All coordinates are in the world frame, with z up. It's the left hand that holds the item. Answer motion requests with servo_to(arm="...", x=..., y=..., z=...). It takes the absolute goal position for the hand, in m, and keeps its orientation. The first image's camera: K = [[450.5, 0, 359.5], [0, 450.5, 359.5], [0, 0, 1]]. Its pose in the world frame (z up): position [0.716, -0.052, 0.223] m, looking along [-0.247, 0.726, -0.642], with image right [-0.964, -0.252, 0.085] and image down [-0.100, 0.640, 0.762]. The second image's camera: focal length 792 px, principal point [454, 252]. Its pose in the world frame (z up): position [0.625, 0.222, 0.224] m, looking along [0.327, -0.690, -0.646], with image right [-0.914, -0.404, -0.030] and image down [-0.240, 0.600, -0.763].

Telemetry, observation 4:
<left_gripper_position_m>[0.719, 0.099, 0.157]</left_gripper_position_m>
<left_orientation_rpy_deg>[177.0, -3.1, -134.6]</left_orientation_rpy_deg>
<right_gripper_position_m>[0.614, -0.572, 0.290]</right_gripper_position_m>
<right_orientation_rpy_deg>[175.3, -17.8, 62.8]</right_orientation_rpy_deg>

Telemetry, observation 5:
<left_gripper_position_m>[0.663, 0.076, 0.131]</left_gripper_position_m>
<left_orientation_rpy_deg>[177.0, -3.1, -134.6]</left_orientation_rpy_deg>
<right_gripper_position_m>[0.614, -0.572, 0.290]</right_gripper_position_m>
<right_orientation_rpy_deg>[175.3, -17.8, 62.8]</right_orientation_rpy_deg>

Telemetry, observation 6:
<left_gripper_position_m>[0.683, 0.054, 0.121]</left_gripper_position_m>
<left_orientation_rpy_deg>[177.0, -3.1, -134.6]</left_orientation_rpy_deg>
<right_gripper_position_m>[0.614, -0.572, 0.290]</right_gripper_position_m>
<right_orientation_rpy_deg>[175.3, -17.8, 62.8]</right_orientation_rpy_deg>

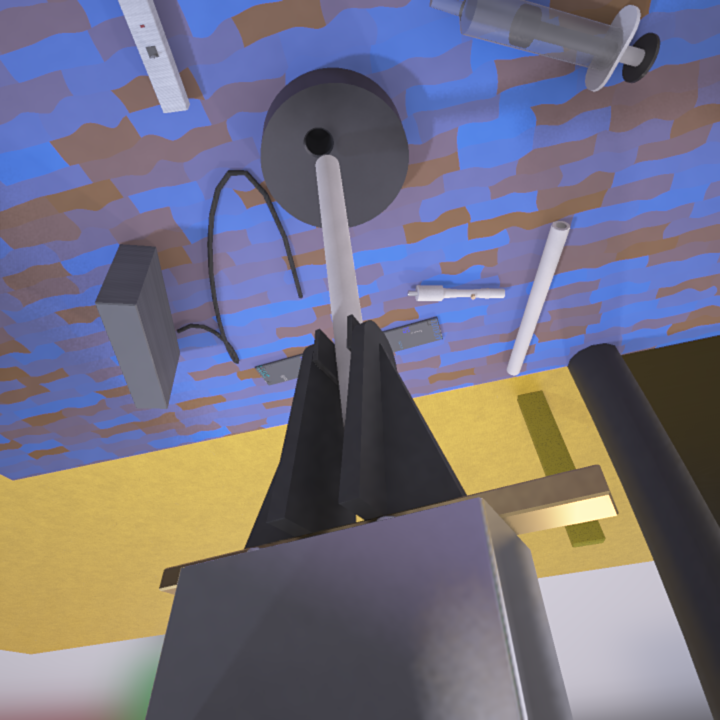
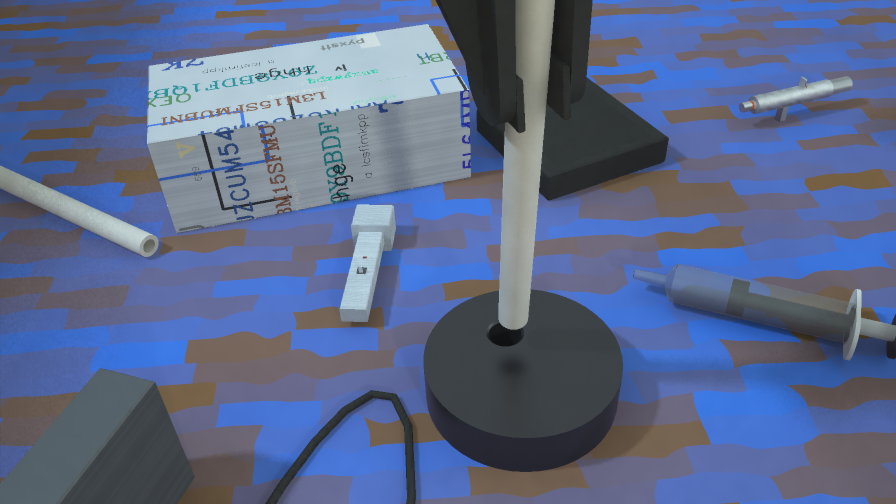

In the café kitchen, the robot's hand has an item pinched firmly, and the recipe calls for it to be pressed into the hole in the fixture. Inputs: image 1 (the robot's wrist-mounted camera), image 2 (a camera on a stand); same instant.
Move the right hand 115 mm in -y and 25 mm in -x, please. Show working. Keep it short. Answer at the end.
Now at [0.614, -0.572, 0.290]
Move by [-0.025, -0.115, 0.000]
x: 0.614 - 0.025 = 0.589
y: -0.572 - 0.115 = -0.687
z: 0.290 + 0.000 = 0.290
Answer: servo_to(arm="right", x=0.589, y=-0.687, z=0.290)

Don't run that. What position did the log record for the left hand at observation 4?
[0.719, 0.099, 0.157]
